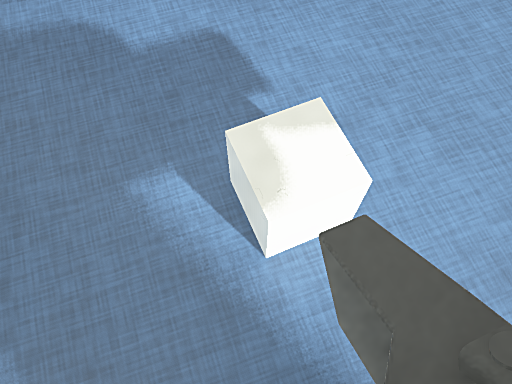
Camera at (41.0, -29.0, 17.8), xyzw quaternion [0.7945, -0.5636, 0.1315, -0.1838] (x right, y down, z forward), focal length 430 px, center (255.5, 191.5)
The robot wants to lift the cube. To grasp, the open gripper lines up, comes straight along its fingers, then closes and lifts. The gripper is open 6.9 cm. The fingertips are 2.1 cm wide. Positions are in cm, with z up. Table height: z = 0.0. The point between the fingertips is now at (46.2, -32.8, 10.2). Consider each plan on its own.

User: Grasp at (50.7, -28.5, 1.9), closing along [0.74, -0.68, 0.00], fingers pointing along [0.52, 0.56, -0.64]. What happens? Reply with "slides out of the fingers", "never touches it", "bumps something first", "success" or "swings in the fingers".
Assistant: bumps something first

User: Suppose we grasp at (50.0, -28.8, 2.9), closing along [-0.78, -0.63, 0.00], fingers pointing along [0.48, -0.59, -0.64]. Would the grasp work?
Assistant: Yes.

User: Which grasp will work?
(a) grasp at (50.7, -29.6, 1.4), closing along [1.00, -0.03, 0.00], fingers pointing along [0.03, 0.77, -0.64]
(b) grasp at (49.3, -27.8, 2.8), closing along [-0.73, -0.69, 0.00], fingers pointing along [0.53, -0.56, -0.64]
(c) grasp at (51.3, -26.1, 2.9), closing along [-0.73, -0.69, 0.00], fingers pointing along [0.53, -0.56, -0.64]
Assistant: (b)

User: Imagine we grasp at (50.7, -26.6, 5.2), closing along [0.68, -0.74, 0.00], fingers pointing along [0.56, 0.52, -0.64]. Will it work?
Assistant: No.

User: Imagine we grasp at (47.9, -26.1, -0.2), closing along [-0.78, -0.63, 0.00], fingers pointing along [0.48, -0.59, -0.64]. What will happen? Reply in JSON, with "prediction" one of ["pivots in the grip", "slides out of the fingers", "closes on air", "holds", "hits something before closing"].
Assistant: {"prediction": "hits something before closing"}

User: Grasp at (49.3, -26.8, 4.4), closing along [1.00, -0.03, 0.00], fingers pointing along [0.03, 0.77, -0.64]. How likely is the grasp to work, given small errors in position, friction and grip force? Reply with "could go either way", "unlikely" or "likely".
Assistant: could go either way
